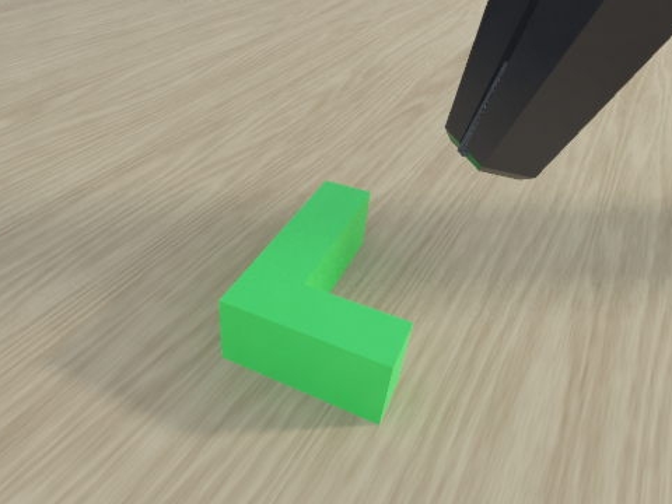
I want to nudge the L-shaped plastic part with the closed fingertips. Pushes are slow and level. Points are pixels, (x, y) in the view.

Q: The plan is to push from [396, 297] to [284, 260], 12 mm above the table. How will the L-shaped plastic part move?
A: It slides, and turns counterclockwise by about 30° (seen from above).
